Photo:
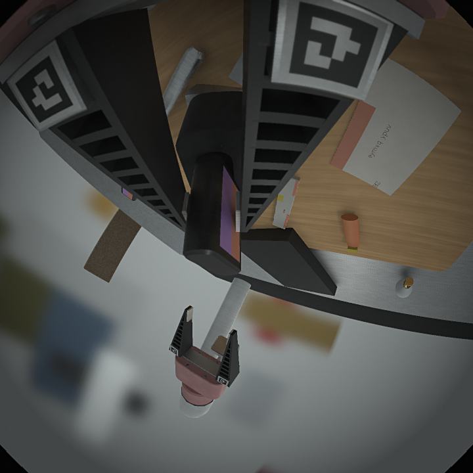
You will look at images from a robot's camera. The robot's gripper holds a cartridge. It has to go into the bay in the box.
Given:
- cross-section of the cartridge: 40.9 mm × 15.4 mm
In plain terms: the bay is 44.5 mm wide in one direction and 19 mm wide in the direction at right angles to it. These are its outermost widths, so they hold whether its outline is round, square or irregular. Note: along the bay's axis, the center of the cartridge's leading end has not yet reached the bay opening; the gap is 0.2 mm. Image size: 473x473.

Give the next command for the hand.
Roll the cartridge 17° clockwise, as seen from its rear end. Shift the cartridge 2.8 mm farther from the camera. Then guide it straight in.

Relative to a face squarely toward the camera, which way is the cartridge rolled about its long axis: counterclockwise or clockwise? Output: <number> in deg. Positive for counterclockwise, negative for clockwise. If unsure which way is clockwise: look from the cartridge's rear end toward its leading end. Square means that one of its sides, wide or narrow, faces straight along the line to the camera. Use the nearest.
25

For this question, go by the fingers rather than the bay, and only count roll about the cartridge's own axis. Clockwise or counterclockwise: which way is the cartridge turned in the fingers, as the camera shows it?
counterclockwise

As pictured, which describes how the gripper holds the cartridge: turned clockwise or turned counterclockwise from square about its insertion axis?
It's held turned counterclockwise from square.
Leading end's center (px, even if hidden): [219, 176]
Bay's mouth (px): [218, 179]
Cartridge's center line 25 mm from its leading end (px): [217, 212]
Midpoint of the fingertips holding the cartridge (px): [215, 223]
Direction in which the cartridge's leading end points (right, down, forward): [0.00, -0.92, 0.40]
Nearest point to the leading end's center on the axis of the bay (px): [218, 179]
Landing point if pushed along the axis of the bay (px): [219, 176]
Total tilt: 0°
